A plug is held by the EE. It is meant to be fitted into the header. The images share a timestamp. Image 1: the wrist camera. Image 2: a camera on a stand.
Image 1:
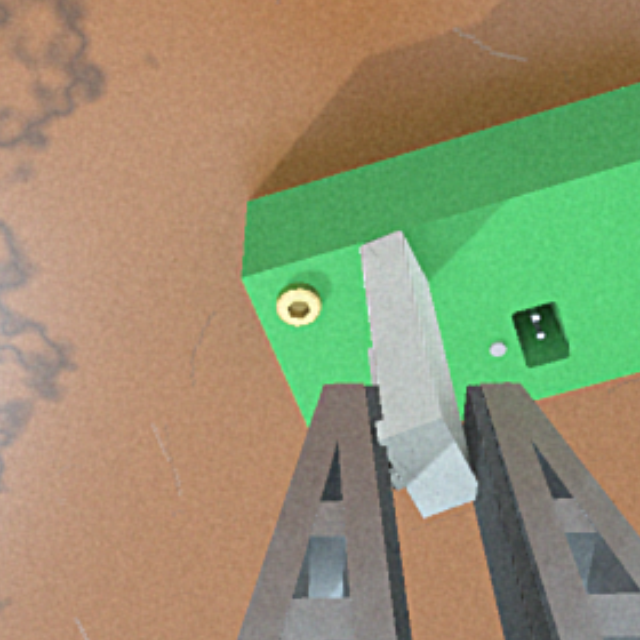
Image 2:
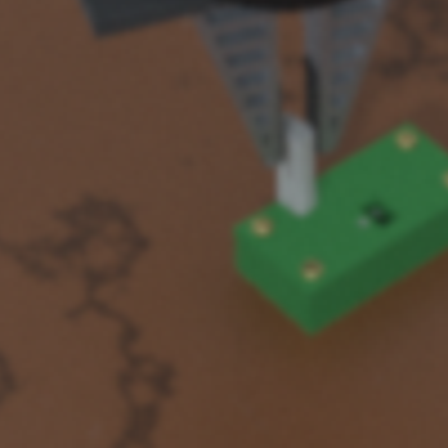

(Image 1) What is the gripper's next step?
Roll the plug 6.5 deg clockwise, as seen from its rear end. Move the plug 0.0149 m right and 0.0165 m away from the camera. Then slide it straight in.
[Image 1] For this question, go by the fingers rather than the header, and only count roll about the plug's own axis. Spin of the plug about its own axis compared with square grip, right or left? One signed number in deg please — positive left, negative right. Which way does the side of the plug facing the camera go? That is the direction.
26.2
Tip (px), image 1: (394, 264)
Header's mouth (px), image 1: (541, 335)
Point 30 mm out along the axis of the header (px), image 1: (634, 567)
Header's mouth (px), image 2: (379, 212)
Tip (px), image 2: (297, 203)
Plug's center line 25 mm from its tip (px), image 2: (294, 136)
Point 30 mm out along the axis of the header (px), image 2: (378, 131)
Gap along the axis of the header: 0.0002 m
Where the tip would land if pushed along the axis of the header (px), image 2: (297, 204)
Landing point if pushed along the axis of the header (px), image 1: (394, 264)
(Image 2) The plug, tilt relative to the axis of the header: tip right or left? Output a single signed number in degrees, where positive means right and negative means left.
0.0
